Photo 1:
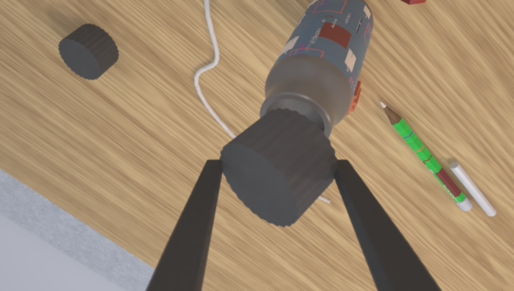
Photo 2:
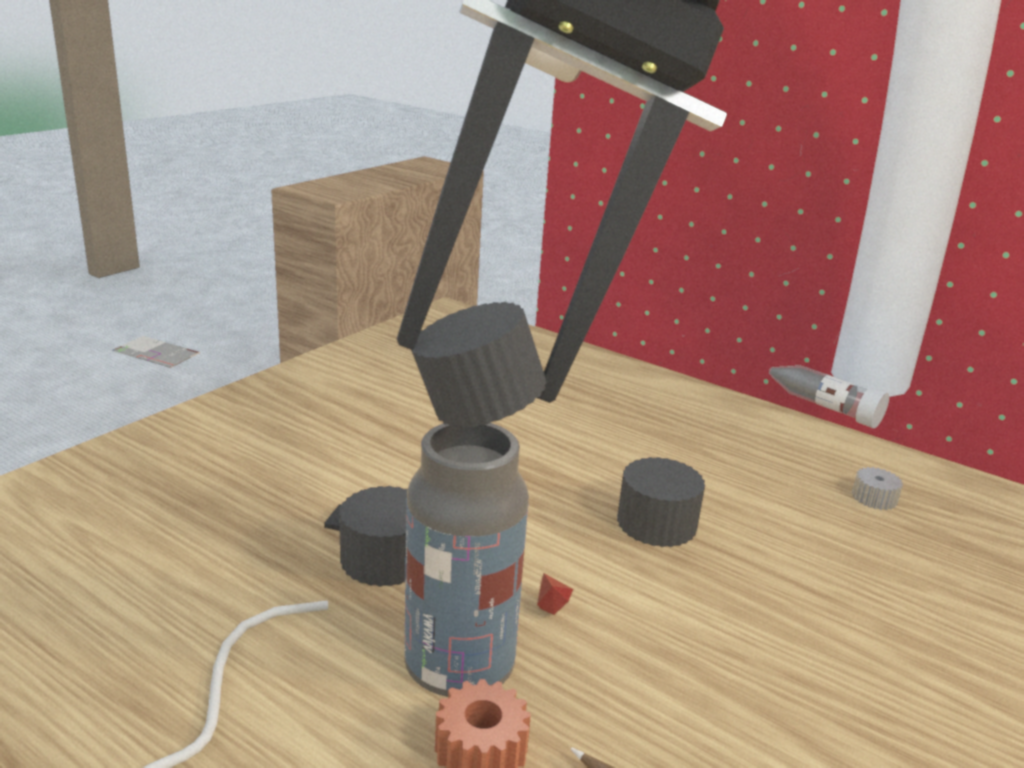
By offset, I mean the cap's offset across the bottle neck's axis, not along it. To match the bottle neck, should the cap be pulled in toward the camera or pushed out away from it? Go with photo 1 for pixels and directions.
Pushed out

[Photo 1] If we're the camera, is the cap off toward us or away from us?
toward us

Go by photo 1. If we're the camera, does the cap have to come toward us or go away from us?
away from us

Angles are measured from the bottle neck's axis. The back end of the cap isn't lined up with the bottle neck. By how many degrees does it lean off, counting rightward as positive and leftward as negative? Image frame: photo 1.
-20°

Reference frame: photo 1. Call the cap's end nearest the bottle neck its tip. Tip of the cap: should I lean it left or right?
Left.

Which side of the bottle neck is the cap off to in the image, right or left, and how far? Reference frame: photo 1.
Right, 6.2 mm

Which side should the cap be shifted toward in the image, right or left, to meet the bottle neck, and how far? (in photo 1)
Left, 6.2 mm
